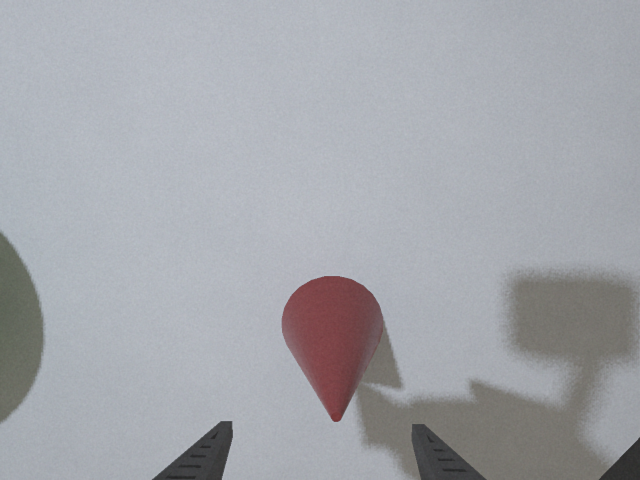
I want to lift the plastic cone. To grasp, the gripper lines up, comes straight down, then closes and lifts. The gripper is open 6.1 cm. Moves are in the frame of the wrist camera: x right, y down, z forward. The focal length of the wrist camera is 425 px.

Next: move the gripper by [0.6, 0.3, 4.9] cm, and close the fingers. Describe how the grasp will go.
It's held firmly, and lifts cleanly.

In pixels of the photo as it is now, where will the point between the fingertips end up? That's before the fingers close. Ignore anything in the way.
[333, 389]

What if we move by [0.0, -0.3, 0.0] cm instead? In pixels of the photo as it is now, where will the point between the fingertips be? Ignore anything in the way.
[322, 421]

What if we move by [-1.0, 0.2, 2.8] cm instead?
[297, 404]

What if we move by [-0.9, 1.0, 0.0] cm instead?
[296, 459]

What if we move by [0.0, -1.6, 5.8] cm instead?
[321, 343]
